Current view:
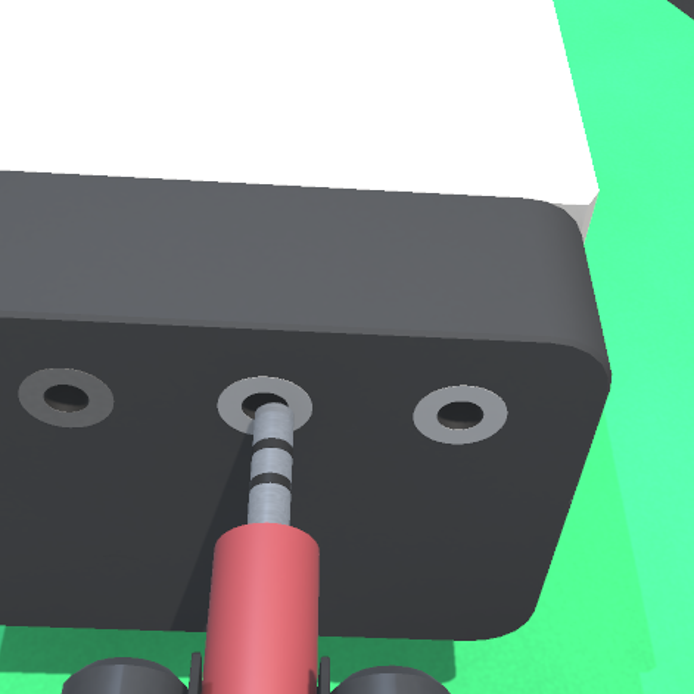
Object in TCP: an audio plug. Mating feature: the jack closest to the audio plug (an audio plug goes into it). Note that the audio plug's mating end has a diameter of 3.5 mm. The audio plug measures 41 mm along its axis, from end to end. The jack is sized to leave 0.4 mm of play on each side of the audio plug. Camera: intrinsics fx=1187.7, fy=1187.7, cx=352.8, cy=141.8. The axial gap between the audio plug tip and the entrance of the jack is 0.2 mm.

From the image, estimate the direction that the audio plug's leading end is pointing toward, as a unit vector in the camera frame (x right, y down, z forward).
[-0.01, -0.64, 0.77]
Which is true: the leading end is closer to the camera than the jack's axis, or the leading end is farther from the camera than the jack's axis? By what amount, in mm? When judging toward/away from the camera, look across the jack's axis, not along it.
0 mm
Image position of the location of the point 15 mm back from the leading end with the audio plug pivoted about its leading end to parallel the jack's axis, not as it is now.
(266, 563)
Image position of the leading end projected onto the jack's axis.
(264, 408)
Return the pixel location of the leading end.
(274, 410)
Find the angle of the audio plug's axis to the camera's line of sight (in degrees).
53
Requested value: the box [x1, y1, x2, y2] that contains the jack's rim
[241, 392, 288, 421]
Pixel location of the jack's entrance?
(265, 406)
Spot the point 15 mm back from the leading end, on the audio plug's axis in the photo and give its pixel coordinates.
(266, 563)
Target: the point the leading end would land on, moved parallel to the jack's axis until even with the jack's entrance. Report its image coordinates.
(274, 409)
